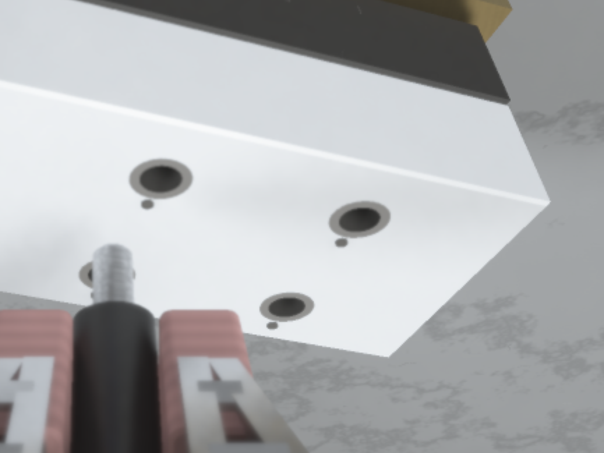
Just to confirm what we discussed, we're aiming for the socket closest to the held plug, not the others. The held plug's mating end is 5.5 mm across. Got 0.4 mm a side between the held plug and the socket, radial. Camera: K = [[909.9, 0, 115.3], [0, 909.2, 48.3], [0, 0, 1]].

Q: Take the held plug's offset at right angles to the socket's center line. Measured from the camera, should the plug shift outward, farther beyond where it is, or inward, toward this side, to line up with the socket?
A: Inward
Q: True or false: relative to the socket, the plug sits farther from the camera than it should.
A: True
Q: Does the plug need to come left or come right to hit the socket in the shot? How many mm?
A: Right, 7 mm
